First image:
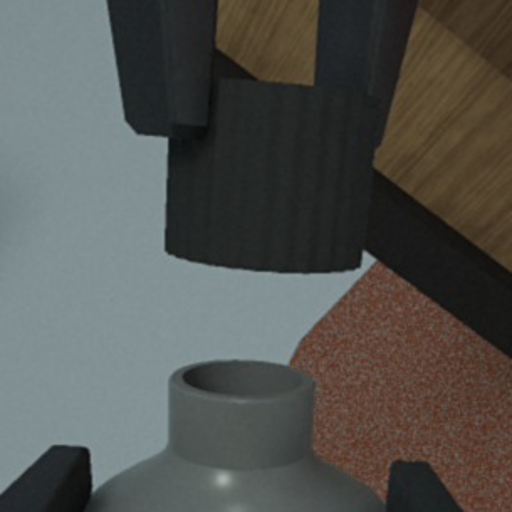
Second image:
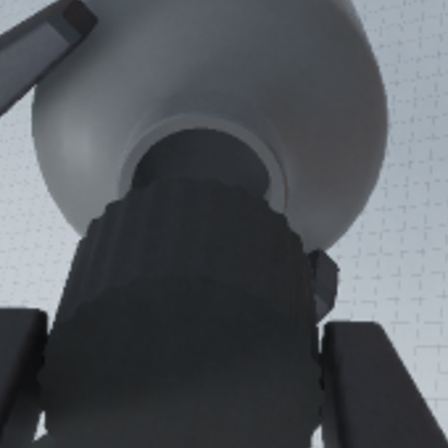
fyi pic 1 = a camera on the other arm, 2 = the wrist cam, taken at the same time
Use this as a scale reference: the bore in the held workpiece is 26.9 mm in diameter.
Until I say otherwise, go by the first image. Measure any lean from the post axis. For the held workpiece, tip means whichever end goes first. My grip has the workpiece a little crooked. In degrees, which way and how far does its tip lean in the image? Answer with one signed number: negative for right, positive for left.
2.1°
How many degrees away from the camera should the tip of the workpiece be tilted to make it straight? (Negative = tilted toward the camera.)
-1.9°
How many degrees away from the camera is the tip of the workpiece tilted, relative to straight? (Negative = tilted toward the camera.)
1.9°
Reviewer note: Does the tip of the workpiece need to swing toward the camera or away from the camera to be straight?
The tip needs to swing 1.9° toward the camera.
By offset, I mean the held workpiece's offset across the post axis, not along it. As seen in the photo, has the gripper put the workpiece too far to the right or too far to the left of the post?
It has put it too far to the right.
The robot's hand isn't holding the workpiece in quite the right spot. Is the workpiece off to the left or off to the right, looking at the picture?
It's off to the right.
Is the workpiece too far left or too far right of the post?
right
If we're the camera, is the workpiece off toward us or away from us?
toward us
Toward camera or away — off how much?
3.1 mm toward the camera.
